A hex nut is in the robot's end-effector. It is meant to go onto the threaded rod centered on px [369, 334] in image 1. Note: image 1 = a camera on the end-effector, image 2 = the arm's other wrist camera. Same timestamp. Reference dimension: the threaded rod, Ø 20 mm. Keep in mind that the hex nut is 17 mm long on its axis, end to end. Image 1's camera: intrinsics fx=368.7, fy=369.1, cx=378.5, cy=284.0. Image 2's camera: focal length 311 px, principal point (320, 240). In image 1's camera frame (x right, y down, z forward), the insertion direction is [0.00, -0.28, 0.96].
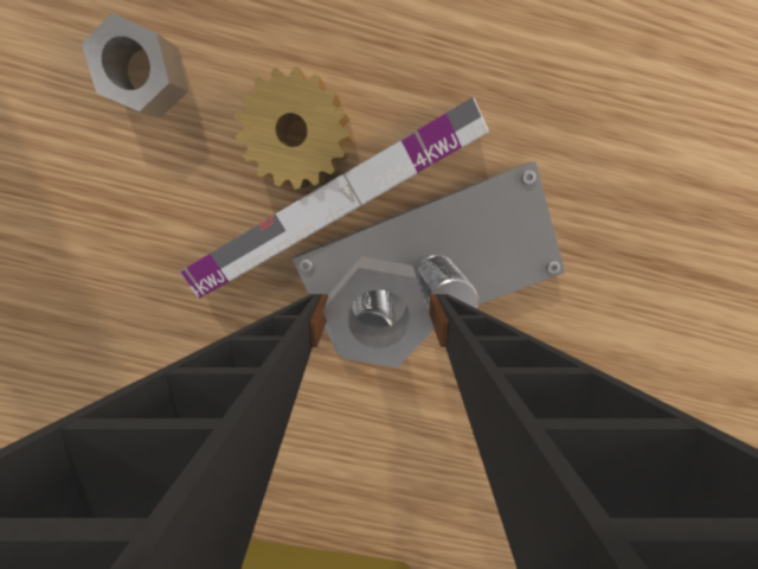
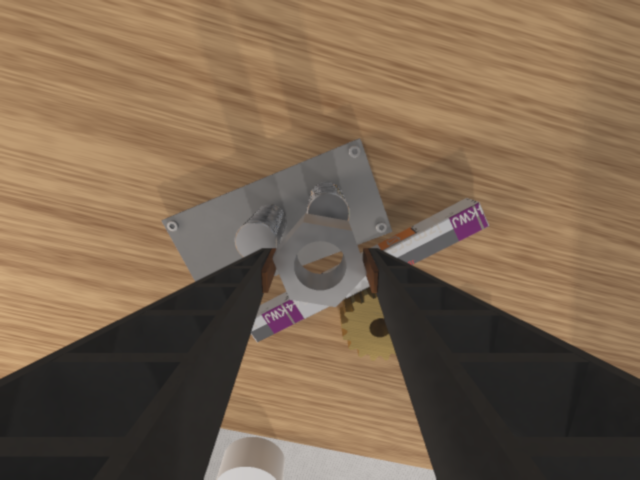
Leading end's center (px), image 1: (378, 302)
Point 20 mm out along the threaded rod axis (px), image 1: (368, 358)
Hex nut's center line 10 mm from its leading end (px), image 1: (378, 312)
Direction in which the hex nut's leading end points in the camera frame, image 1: [0.00, -0.28, 0.96]
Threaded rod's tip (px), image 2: (328, 214)
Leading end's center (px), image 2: (320, 252)
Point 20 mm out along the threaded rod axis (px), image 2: (329, 225)
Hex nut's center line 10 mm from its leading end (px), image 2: (320, 260)
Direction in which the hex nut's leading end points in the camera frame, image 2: [0.00, -0.28, 0.96]
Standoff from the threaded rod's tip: 6.2 mm
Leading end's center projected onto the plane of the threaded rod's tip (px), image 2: (320, 247)
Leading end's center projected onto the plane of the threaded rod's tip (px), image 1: (378, 297)
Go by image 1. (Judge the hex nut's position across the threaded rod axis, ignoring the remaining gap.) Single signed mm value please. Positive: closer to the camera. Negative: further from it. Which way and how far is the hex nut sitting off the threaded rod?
15.7
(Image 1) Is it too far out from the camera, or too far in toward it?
Too far in toward the camera, 15.7 mm.
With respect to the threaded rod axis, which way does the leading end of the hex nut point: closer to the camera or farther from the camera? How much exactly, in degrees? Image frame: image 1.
0.0°
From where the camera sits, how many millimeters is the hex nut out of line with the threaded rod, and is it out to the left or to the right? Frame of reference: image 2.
3.6 mm, to the left
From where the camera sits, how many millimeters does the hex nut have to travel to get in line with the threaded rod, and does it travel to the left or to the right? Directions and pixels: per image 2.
3.6 mm, to the right
